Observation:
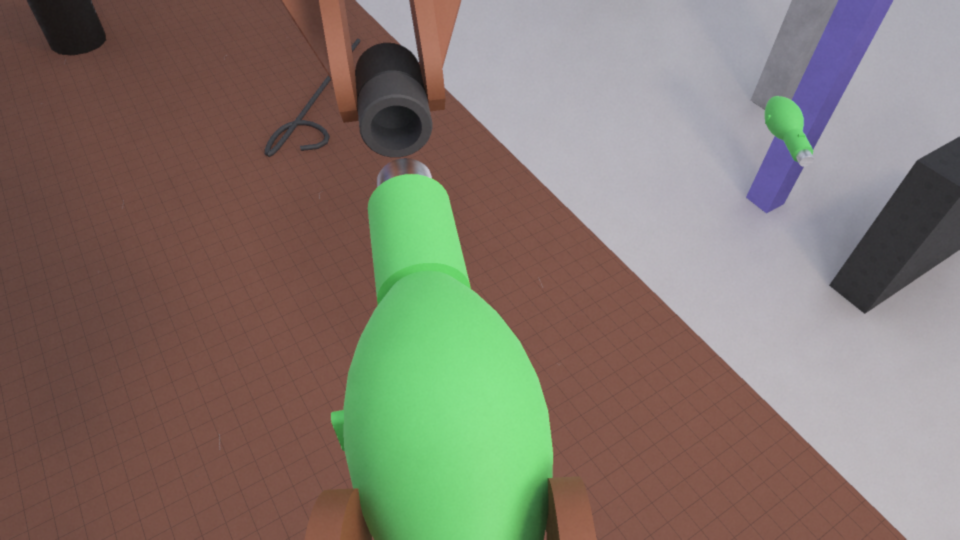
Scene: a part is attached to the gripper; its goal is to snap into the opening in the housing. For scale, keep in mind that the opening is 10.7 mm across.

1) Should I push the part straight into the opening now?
Yes. It's lined up and straight, so slide it straight in.
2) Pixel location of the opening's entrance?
[396, 128]
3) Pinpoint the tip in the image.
[404, 179]
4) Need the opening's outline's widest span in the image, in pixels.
52 px
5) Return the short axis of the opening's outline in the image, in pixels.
44 px
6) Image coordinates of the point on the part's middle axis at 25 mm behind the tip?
[420, 272]
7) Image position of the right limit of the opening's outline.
[421, 125]
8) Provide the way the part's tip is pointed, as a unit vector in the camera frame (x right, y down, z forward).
[-0.19, -0.70, 0.69]
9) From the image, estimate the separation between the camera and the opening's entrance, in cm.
13.7 cm
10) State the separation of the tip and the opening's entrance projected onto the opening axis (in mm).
17 mm
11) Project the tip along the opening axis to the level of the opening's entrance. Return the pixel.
[396, 130]
